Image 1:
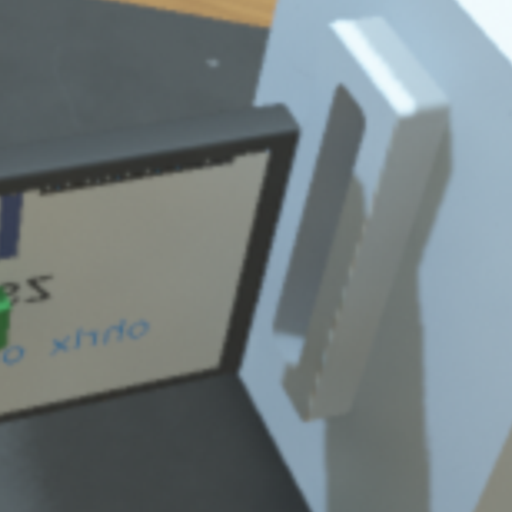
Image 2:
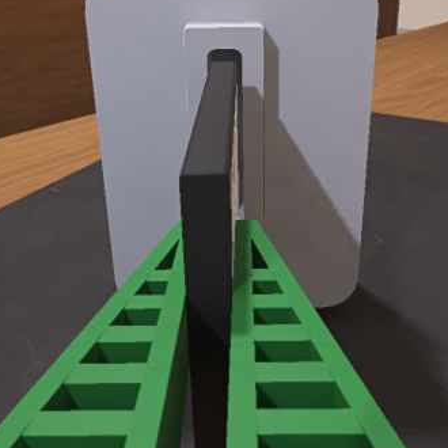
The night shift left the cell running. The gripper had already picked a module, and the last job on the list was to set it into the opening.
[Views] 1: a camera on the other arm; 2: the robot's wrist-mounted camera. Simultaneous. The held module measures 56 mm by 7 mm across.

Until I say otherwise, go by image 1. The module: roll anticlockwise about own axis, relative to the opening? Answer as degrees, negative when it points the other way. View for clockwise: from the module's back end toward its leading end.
0
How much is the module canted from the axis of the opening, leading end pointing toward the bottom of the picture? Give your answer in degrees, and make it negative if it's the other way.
0
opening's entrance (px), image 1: (315, 235)
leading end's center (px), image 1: (260, 245)
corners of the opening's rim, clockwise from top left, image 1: (338, 76), (368, 118), (294, 374), (270, 332)
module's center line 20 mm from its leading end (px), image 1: (146, 267)
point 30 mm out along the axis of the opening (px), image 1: (145, 267)
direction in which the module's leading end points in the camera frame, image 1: [0.94, -0.13, 0.32]
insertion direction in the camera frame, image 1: [0.94, -0.13, 0.32]
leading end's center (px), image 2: (225, 159)
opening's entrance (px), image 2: (226, 146)
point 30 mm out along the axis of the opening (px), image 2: (222, 191)
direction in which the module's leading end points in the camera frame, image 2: [0.00, -0.34, 0.94]
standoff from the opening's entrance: 9.9 mm
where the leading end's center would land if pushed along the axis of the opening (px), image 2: (226, 146)
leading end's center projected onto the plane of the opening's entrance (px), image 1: (315, 235)
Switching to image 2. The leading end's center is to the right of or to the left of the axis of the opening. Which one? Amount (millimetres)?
0.0 mm
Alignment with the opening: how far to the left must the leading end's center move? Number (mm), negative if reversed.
0.0
